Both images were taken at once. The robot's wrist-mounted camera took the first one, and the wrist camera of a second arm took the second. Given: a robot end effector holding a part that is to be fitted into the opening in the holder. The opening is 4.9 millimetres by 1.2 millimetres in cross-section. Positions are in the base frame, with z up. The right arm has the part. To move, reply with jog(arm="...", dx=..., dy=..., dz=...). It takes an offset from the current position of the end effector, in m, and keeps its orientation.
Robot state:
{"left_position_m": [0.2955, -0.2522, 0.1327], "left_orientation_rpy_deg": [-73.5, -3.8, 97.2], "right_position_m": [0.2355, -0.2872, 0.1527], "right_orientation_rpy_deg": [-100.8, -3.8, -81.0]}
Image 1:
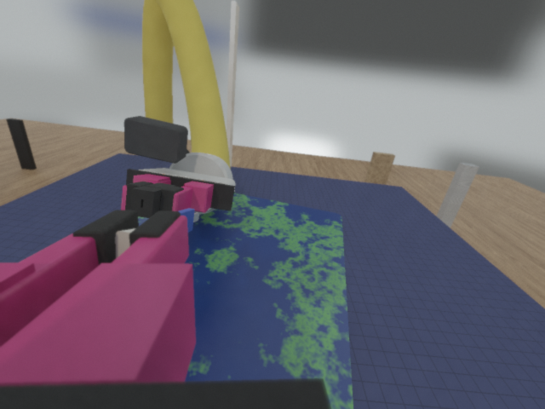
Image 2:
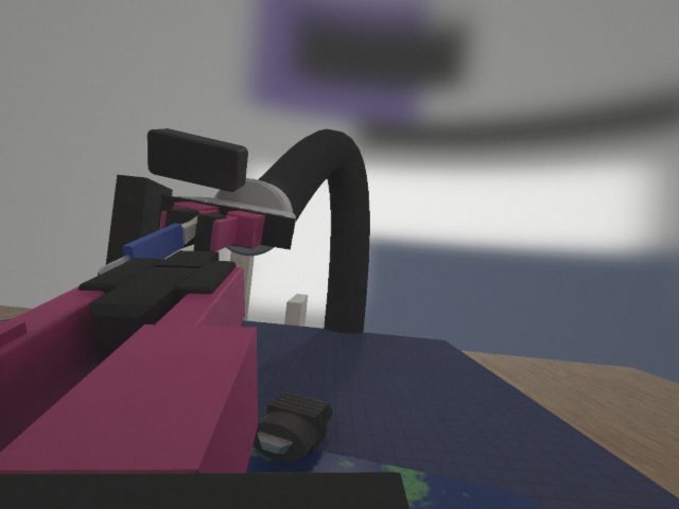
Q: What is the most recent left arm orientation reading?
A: [-73.5, -3.8, 97.2]
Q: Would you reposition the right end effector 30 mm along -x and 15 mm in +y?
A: jog(arm="right", dx=-0.0300, dy=0.0150, dz=0.0000)
